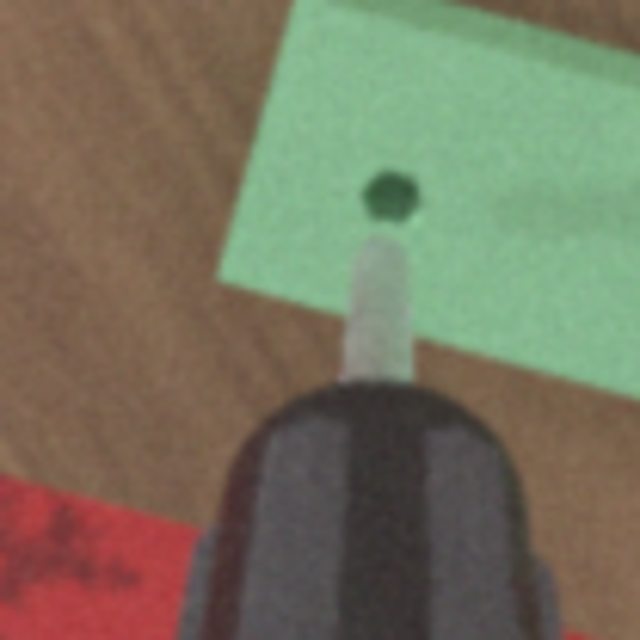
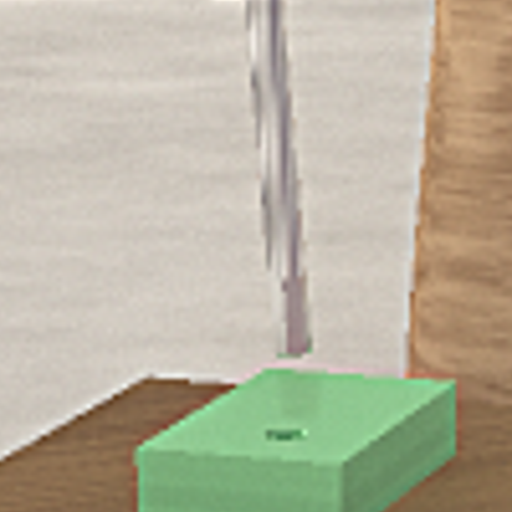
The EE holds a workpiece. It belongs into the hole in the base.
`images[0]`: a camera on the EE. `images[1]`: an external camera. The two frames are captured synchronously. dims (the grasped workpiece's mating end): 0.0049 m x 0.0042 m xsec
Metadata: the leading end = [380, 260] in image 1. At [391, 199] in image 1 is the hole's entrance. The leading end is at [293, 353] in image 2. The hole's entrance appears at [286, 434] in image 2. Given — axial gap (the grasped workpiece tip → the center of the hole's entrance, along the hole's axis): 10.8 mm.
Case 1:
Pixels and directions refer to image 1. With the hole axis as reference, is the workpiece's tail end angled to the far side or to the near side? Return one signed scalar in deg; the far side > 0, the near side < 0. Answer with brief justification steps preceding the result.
Leading end at [380, 260]
50 mm back along its center line: [373, 523]
If it were straight, that would be at [334, 582]
The difference has a component of 62.3 px to the near side
At about 14.41 px/mm, that's 62.3 / 14.41 = 4.3 mm
Its tail end leans asin(4.3 / 50) = 5° that way, so its leading end points to the far side
Answer: -5
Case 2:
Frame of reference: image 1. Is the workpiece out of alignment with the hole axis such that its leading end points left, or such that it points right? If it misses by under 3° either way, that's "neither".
neither
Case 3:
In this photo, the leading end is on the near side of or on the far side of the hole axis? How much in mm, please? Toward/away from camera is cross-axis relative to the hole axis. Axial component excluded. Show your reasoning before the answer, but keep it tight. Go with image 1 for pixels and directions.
Image 1: leading end at [380, 260], hole at [391, 199]
Image 2: leading end at [293, 353], hole at [286, 434]
Let g be the gap along the axis, d the offset away from image 1's camera, and s the offset to the right in image 1
s ≈ -0.2 mm
In image 1 it looks 5.1 mm out along the axis: 0.37 g + 0.93 d = 5.1
In image 2 it looks 10.4 mm out along the axis: 0.97 g - 0.05 d + 0.23 s = 10.4
Solving: g = 10.8 mm, d = 1.2 mm
Answer: Far side, 1.2 mm
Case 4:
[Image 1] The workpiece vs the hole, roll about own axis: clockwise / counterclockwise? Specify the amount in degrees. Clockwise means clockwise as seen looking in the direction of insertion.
Can't tell exactly from this view: probably between 6° clockwise and 22° counterclockwise. A closer look or another angle would help.
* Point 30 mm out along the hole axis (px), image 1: [370, 348]
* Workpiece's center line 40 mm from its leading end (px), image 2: [267, 44]
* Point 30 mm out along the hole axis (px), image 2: [284, 206]
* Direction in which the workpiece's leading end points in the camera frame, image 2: [0.09, 0.99, 0.13]
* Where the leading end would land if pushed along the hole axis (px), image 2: [294, 435]
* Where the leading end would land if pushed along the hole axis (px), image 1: [387, 211]
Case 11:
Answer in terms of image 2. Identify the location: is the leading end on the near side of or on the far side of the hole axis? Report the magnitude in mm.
Near side, 0.5 mm
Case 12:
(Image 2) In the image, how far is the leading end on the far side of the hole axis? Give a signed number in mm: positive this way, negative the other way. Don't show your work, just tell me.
-0.5
